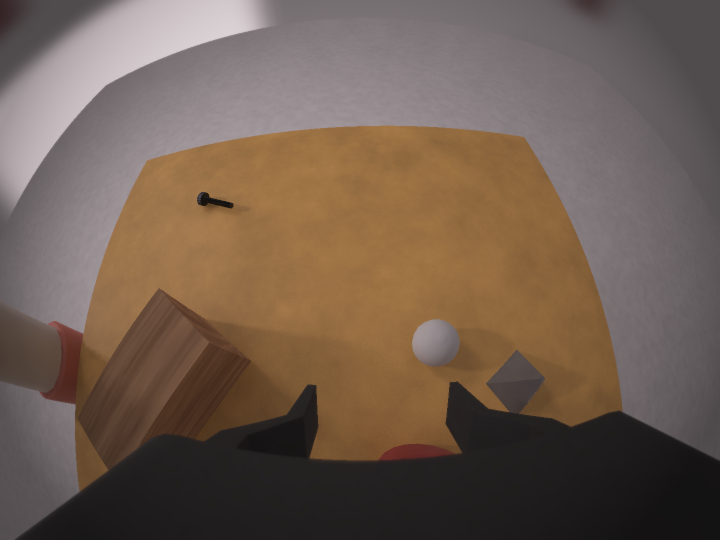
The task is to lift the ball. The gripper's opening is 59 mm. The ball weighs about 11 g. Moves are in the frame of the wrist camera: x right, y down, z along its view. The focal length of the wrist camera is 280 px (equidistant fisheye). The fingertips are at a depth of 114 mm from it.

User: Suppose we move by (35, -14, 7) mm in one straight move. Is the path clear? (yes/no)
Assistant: yes
